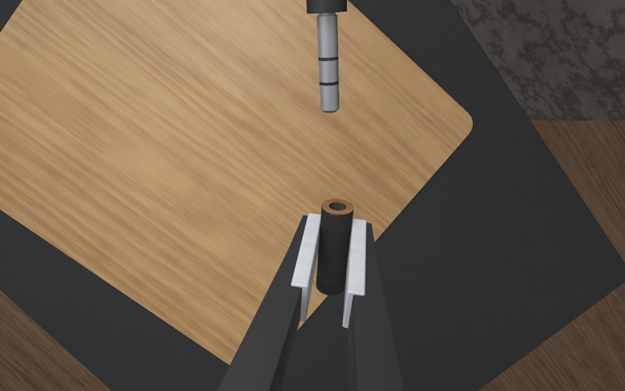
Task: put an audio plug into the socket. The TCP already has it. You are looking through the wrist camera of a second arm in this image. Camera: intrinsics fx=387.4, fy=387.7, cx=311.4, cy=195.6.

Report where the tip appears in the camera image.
(329, 111)

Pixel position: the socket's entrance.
(337, 206)

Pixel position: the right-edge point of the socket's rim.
(346, 207)

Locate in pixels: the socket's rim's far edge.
(337, 202)

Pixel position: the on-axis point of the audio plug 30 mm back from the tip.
(326, 12)

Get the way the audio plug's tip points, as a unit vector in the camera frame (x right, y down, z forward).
[0.05, 0.89, 0.45]

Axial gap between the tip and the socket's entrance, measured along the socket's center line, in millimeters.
35.2 mm

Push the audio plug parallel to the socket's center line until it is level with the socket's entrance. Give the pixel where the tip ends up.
(323, 203)

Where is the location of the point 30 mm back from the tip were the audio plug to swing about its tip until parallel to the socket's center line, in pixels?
(337, 12)

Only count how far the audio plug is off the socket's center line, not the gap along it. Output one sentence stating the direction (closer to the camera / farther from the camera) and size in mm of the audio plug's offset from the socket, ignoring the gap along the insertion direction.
The audio plug is 1.6 mm farther from the camera.

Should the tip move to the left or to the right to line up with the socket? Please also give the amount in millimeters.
right, 5.5 mm

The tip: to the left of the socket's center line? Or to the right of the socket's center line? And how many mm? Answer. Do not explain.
left, 5.5 mm

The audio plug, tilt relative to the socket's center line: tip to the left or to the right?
right

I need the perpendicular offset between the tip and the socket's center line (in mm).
5.7 mm
